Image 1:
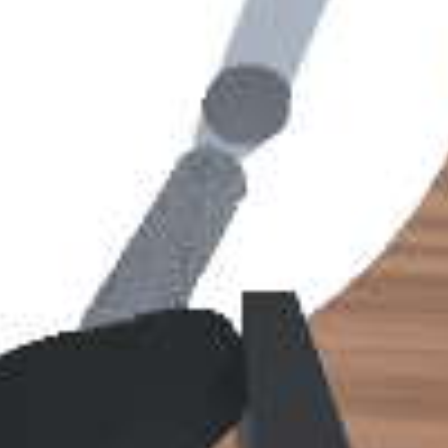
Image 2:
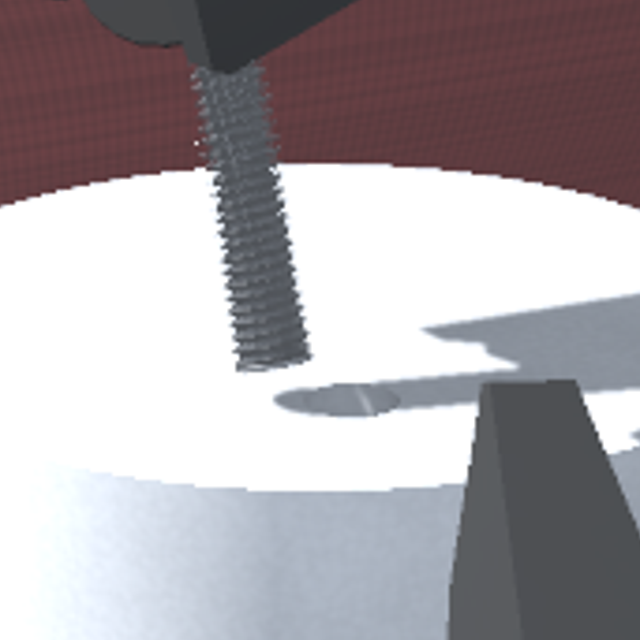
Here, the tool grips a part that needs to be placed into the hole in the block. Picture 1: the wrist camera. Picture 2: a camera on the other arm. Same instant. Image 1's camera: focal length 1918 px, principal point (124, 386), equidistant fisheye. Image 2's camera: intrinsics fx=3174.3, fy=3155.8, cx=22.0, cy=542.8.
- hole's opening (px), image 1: (247, 105)
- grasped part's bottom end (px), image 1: (211, 178)
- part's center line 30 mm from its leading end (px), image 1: (88, 394)
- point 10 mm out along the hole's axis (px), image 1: (255, 166)
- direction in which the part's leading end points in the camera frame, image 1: [0.30, -0.55, 0.78]
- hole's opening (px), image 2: (351, 400)
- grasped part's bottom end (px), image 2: (274, 365)
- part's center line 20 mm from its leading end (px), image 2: (230, 93)
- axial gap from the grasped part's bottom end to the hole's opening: 2.8 mm
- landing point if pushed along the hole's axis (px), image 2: (274, 401)
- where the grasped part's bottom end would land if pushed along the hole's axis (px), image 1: (210, 161)
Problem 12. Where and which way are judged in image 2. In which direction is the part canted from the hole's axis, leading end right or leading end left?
right
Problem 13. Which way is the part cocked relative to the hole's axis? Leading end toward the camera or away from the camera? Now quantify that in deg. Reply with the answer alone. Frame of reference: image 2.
toward, 15°
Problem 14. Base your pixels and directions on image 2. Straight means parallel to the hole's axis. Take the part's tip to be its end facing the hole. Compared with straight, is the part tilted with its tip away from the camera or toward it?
It's tilted with its tip toward the camera.
